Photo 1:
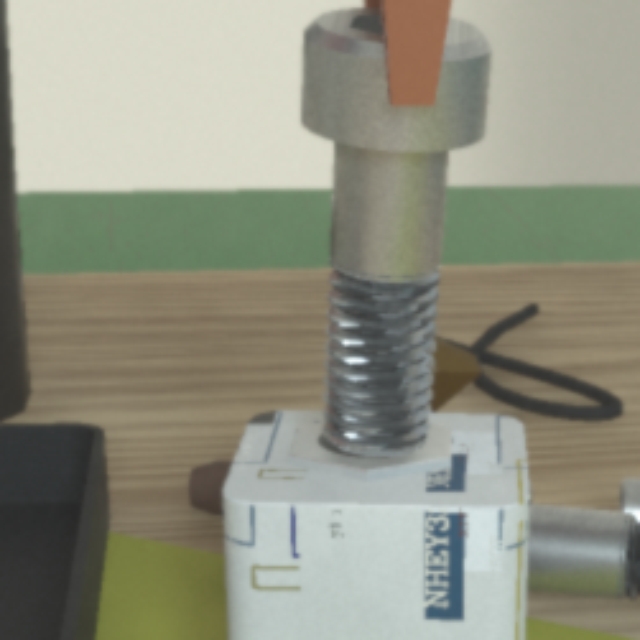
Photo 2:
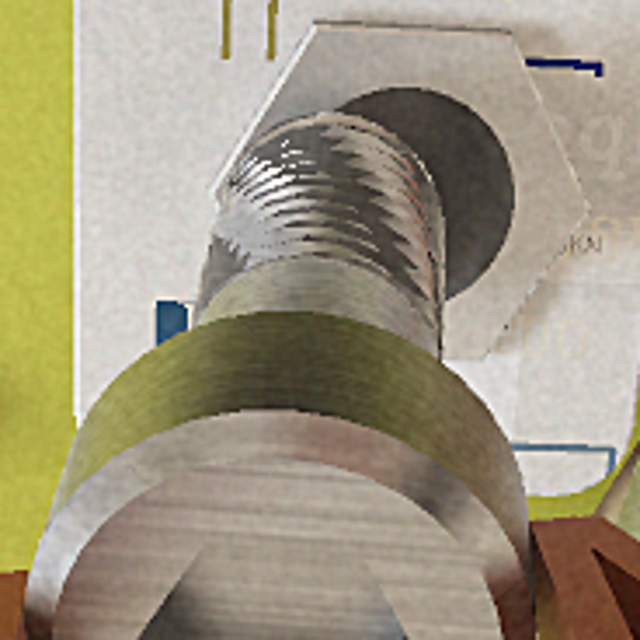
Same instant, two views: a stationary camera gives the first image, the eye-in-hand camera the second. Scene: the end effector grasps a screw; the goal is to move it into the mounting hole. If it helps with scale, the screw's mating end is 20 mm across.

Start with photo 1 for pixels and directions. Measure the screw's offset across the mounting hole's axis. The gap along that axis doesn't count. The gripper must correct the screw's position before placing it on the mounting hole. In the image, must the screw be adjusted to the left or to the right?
To the left

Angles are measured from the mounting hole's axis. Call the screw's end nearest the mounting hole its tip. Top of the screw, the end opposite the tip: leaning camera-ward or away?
Camera-ward

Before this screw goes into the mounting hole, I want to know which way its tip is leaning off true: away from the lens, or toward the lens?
Away from the lens

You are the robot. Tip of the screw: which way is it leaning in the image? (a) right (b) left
b

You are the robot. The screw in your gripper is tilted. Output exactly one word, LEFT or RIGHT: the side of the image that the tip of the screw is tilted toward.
LEFT

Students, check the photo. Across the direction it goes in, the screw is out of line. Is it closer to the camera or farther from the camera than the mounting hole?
Closer

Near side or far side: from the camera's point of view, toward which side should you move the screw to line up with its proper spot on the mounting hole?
Far side

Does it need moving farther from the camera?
Yes.
